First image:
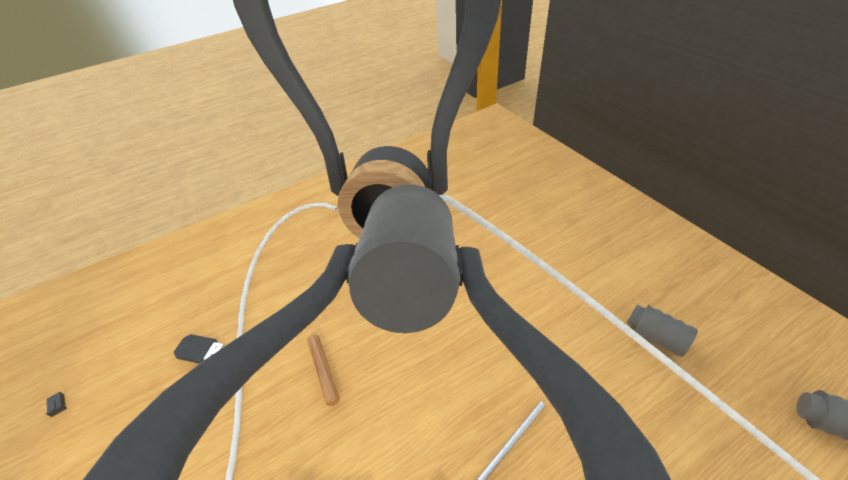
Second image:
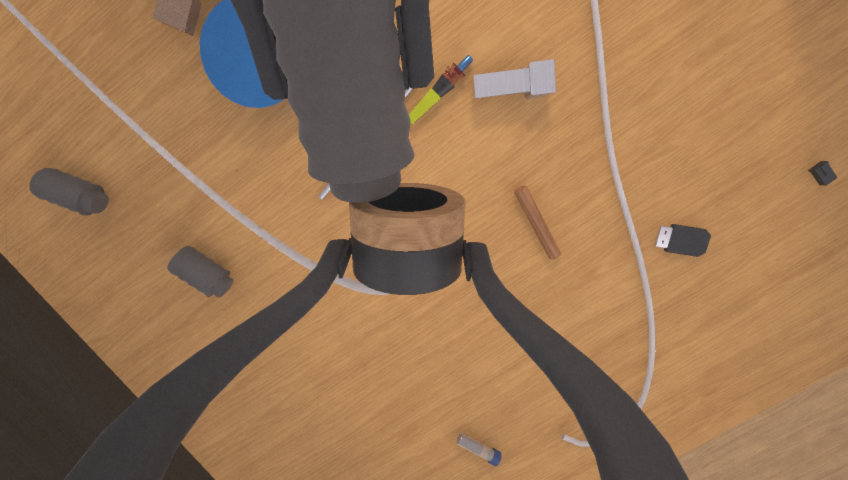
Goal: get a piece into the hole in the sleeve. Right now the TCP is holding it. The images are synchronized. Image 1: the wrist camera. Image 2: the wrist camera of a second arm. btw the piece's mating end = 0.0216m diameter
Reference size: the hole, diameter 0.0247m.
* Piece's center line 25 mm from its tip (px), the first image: (407, 244)
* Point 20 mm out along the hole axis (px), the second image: (407, 132)
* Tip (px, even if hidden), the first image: (411, 216)
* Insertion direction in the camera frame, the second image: [-0.02, 0.91, 0.40]

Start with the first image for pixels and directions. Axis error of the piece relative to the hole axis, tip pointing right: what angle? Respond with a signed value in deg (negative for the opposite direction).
-2

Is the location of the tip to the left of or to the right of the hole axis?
Right

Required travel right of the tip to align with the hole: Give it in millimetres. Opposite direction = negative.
-11.7
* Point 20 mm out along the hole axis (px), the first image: (370, 240)
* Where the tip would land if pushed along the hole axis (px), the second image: (367, 197)
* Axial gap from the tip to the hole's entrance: 3.5 mm
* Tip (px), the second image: (366, 186)
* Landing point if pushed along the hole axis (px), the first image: (412, 211)

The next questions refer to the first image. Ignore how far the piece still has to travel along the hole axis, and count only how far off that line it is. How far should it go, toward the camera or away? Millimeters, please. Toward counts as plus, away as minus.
-4.4 mm
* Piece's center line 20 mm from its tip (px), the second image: (354, 121)
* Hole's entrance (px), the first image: (381, 211)
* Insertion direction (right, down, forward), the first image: [0.11, -0.58, 0.81]

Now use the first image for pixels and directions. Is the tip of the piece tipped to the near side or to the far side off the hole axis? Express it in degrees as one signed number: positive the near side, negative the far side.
-12

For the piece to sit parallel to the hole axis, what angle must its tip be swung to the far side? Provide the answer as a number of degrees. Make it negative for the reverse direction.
-12
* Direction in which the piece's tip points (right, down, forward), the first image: [0.01, -0.43, 0.91]
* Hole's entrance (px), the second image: (407, 198)

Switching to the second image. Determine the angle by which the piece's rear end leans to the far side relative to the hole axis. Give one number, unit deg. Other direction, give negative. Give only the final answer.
-9

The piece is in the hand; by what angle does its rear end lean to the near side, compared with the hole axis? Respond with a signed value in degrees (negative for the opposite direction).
9
